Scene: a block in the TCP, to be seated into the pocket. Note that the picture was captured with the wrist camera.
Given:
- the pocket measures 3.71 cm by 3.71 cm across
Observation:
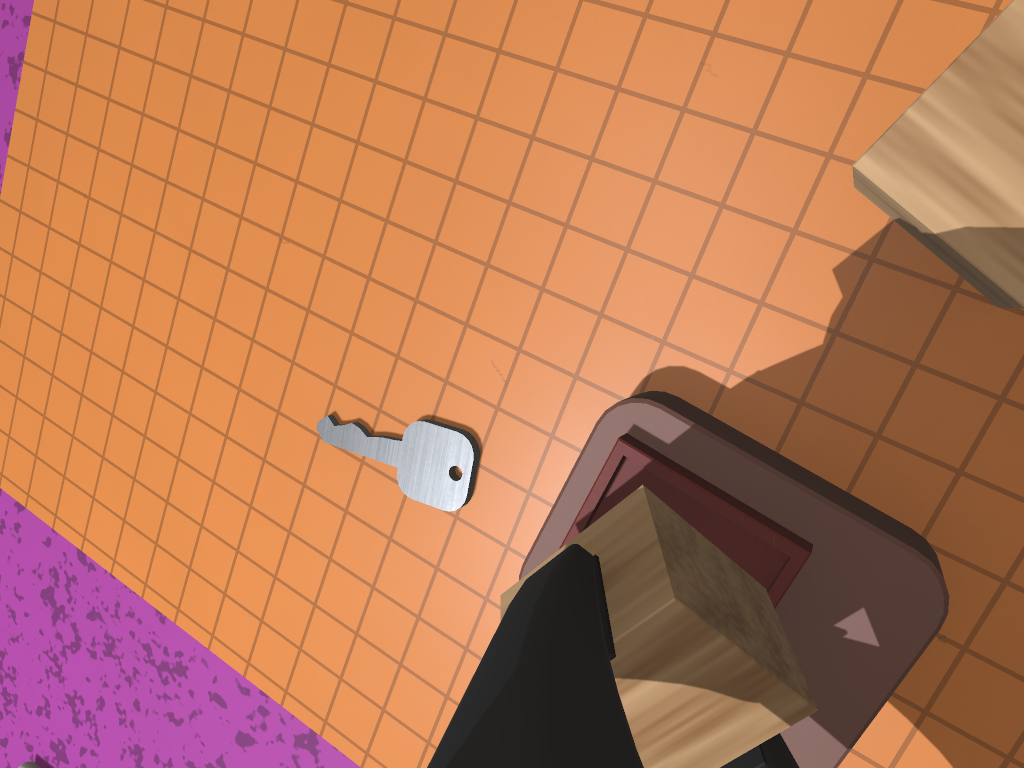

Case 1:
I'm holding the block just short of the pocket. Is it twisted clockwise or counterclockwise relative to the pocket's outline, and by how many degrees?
Clockwise, 22 degrees.

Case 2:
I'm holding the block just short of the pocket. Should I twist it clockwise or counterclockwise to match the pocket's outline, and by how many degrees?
Counterclockwise, 22 degrees.

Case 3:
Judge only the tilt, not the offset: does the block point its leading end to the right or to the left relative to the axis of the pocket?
left

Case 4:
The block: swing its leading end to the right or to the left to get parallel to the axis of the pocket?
right

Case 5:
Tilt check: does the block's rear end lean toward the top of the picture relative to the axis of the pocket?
no

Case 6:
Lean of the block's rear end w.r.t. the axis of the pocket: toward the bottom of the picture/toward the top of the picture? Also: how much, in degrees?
23° down

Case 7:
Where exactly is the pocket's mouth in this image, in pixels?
[659, 578]

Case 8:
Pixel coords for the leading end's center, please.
[633, 590]

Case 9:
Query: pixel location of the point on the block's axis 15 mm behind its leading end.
[647, 654]

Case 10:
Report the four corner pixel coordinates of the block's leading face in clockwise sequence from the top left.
[500, 593], [642, 483], [765, 587], [625, 681]

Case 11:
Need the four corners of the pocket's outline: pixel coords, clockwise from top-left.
[623, 455], [790, 557], [696, 703], [546, 596]

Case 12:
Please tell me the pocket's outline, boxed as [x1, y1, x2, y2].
[546, 455, 790, 703]

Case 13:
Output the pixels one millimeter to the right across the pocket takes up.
4.9

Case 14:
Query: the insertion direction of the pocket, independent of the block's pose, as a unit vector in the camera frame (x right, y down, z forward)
[0.42, -0.10, 0.90]

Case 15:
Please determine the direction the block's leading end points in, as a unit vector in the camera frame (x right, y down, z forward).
[-0.02, -0.49, 0.87]

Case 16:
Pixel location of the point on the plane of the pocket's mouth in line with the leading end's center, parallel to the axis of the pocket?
[650, 569]

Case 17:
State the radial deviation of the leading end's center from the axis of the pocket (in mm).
3
